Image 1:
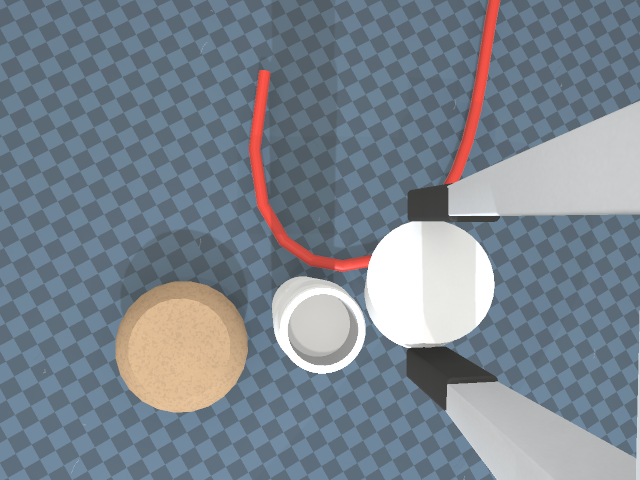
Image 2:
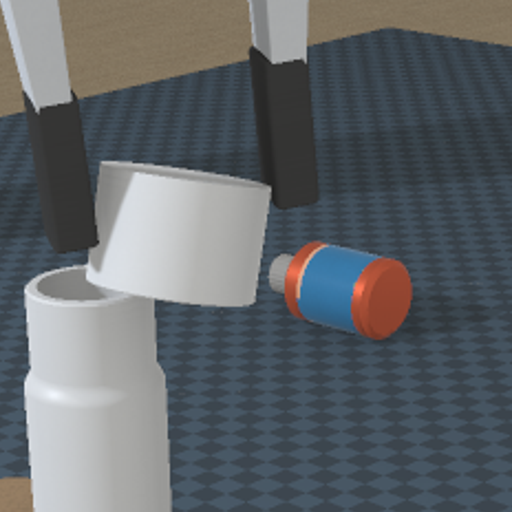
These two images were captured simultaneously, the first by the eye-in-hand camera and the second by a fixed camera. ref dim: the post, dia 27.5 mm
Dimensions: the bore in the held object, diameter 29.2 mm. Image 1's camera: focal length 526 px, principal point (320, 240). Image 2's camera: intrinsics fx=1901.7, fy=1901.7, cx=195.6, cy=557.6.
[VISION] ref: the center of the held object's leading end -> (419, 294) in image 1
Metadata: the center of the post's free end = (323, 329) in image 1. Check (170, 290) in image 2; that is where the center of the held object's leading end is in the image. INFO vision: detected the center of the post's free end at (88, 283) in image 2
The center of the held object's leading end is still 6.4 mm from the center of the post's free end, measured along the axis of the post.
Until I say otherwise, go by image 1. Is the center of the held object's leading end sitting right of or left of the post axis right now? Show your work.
Leading end at (419, 294), post at (323, 329)
Gap along the axis ≈ 6.4 mm
Pushed straight on, it lands at (413, 293)
Its miss has a component of 90.6 px right
Scale that way ≈ 3.08 px/mm
Offset = 90.6 / 3.08 = 29.4 mm
Answer: Right

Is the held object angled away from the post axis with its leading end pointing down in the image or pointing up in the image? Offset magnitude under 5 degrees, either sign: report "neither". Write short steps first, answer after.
Leading end at (419, 294)
20 mm back along its center line: (428, 281)
If it were straight, that would be at (440, 297)
The difference has a component of 15.7 px up in the image
At about 3.66 px/mm, that's 15.7 / 3.66 = 4.3 mm
Its rear end leans asin(4.3 / 20) = 12° that way, so its leading end points down in the image
Answer: Down

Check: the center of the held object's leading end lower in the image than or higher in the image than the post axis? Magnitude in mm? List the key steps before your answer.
Leading end at (419, 294), post at (323, 329)
Gap along the axis ≈ 6.4 mm
Pushed straight on, it lands at (413, 293)
Its miss has a component of 35.9 px up in the image
Scale that way ≈ 3.15 px/mm
Offset = 35.9 / 3.15 = 11.4 mm
Answer: Higher, 11.4 mm

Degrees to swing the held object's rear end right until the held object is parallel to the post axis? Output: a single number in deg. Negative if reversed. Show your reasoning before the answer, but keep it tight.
Leading end at (419, 294)
20 mm back along its center line: (428, 281)
If it were straight, that would be at (440, 297)
The difference has a component of 10.6 px left
At about 3.56 px/mm, that's 10.6 / 3.56 = 3.0 mm
Its rear end leans asin(3.0 / 20) = 9° that way, so its leading end points right
Answer: 9
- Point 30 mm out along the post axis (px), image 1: (335, 343)
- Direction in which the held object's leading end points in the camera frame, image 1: [0.05, 0.27, 0.96]
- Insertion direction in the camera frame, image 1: [-0.10, 0.05, 0.99]
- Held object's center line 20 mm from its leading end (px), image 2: (183, 189)
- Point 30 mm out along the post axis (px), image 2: (80, 144)
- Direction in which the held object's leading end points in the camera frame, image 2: [-0.14, 0.96, 0.26]
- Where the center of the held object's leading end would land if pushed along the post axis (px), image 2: (171, 321)
